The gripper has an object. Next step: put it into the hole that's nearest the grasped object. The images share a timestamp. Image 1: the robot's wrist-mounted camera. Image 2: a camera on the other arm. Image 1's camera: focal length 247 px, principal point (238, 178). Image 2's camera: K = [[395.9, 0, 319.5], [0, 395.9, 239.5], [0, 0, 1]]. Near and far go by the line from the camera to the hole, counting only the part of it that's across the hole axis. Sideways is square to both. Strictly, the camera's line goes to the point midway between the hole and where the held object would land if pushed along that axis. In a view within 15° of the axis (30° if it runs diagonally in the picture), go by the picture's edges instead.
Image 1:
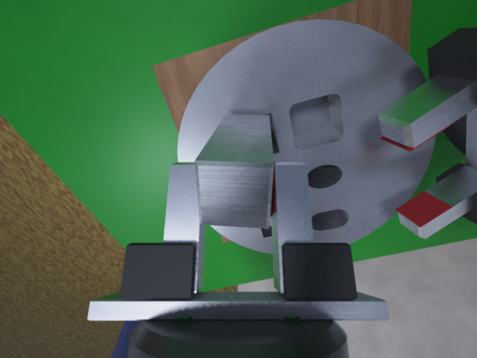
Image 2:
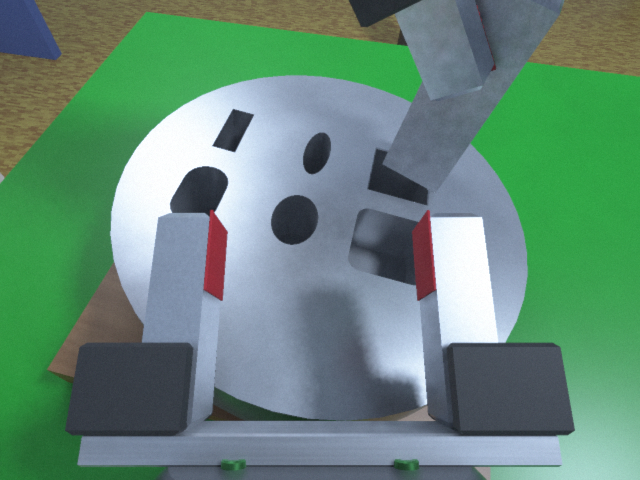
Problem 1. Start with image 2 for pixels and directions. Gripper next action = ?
Swing the object's tail end 3 deg left and 3 deg towards the camera, pivoting on its tip. Twist it 16 deg counterclockwise, as seen from its tail end. Move the object 4.2 mm left and 5.0 mm towards the camera. Then push it straight in.

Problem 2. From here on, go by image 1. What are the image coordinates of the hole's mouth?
(255, 138)

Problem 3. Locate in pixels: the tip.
(247, 135)

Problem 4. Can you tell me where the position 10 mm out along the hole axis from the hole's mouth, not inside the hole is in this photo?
(255, 144)

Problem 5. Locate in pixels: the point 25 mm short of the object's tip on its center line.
(244, 149)

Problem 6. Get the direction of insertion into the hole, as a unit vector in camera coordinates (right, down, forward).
[0.03, -0.49, 0.87]

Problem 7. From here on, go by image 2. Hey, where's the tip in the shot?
(417, 163)

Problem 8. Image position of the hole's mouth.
(400, 175)

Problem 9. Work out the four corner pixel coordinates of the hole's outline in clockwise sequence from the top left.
(376, 148), (431, 162), (427, 204), (368, 188)

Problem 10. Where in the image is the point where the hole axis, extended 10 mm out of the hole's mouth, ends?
(408, 158)

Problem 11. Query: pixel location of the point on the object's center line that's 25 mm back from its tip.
(444, 117)

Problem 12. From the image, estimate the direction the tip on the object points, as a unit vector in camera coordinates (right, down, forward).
[-0.22, 0.56, 0.80]

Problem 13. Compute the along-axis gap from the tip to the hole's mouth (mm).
5.1

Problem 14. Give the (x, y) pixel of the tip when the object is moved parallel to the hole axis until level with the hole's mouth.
(413, 171)

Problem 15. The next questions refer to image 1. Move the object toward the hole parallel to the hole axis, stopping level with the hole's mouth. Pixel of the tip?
(247, 132)

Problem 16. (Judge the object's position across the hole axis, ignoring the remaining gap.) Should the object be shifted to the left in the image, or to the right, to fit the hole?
It should be shifted to the right.

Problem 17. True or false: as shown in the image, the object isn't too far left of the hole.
False

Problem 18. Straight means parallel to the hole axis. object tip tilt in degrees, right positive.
3

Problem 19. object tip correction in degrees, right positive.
-3
